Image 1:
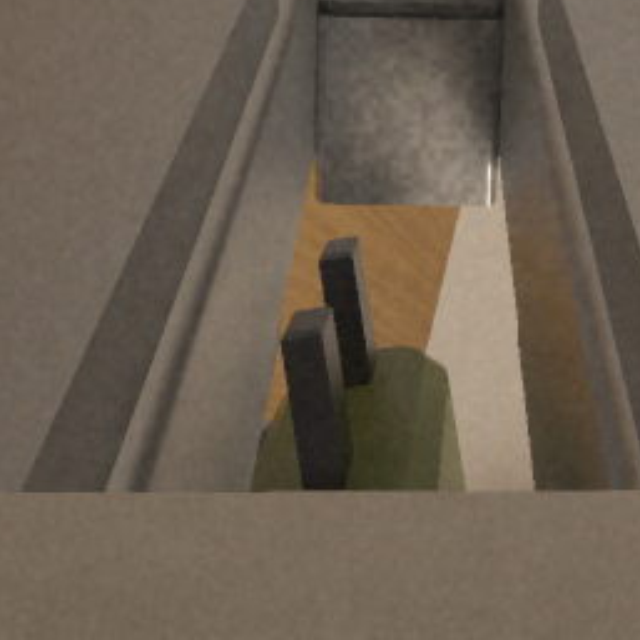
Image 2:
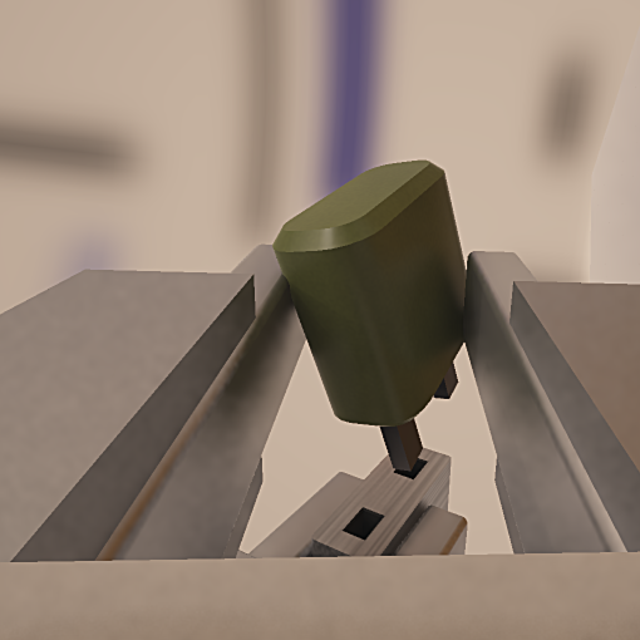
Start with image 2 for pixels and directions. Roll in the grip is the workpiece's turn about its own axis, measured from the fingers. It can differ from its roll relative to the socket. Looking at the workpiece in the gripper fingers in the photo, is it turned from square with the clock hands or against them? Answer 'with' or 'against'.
with
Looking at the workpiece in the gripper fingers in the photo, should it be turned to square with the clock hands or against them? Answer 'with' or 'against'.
against
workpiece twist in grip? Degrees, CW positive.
+26°
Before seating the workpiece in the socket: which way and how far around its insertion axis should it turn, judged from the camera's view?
clockwise 2°
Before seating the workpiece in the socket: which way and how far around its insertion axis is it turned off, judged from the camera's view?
counterclockwise 2°
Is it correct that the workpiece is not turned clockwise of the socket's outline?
Yes
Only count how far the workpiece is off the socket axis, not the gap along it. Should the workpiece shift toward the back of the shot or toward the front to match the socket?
Toward the back
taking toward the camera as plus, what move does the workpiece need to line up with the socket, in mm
-2.4 mm
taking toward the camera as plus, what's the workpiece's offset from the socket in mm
+2.4 mm
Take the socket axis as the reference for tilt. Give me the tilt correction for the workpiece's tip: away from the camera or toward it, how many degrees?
Toward the camera, 7°
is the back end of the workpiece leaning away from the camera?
no
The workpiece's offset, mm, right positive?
8.5 mm
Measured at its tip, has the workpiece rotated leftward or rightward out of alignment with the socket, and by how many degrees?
Rightward, 16°
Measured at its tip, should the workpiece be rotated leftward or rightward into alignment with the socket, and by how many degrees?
Leftward, 16°
